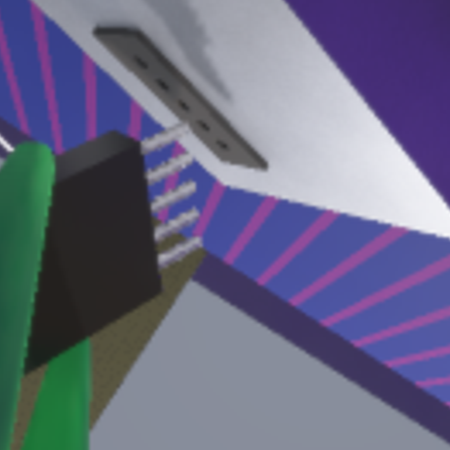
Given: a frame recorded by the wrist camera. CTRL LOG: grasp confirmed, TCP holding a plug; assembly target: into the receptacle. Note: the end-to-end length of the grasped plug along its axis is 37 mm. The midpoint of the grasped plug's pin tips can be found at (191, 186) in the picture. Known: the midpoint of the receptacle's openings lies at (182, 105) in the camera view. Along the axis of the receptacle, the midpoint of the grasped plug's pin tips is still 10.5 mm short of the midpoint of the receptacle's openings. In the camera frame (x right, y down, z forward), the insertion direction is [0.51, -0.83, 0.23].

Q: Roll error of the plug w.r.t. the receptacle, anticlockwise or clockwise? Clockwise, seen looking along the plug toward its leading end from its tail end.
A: clockwise
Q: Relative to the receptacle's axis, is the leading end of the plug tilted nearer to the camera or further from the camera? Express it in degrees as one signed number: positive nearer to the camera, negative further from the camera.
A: -22
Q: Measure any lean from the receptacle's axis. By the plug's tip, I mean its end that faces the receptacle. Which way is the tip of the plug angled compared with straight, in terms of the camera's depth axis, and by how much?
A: Away from the camera, 22°
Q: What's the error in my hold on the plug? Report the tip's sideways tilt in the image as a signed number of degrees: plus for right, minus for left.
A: 23°
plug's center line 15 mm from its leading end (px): (116, 226)
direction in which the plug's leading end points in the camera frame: [0.65, -0.46, 0.60]
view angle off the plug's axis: 57 degrees
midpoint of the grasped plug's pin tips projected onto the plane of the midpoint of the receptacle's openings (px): (227, 133)
